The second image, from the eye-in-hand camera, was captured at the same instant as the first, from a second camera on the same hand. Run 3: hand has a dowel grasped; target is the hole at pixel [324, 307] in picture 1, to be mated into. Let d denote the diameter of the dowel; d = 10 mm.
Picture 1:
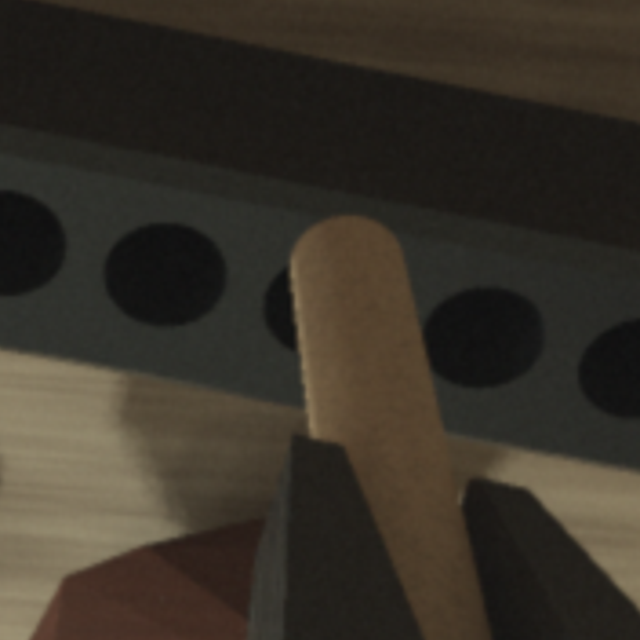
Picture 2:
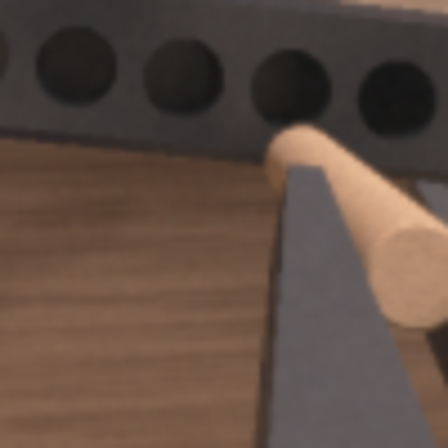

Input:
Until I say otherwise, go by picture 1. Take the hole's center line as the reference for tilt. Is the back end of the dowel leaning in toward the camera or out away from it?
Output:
toward

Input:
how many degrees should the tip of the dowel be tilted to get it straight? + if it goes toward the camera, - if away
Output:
+2°

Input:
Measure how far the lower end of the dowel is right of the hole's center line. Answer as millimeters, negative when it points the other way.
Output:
+3

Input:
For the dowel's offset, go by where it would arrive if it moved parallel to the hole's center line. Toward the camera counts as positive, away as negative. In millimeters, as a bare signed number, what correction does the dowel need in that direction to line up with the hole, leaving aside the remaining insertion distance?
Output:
-9

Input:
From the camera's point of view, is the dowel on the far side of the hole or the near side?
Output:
The near side

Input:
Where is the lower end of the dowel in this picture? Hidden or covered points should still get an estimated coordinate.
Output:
x=346, y=262

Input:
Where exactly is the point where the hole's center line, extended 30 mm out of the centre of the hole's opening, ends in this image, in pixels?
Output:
x=351, y=515

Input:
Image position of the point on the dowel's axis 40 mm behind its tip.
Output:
x=397, y=553

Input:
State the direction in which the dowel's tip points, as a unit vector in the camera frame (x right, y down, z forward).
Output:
[0.06, -0.44, 0.90]

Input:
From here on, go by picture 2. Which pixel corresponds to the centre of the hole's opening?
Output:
x=291, y=89

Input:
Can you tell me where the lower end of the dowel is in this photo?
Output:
x=300, y=163

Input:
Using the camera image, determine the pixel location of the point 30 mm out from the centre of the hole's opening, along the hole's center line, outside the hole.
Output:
x=332, y=107

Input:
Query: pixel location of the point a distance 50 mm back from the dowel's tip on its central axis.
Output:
x=390, y=249

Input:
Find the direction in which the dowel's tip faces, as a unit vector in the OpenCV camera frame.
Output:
[-0.04, 0.00, 1.00]

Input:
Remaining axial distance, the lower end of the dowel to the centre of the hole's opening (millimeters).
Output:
7 mm

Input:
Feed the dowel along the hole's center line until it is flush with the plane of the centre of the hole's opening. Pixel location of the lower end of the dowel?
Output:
x=292, y=156

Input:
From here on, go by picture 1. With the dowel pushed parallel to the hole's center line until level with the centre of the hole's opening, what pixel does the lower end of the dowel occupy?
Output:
x=340, y=220
